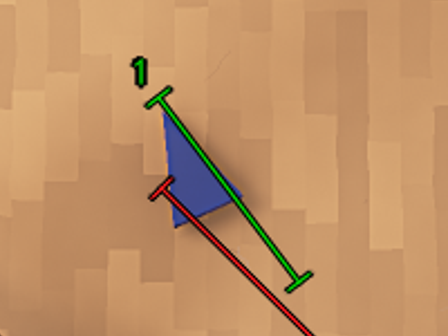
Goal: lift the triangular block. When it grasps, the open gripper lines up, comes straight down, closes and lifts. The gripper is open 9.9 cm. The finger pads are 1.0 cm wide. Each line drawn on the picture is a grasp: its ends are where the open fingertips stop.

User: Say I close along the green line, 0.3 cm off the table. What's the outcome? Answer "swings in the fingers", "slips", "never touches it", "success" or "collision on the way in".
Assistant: success
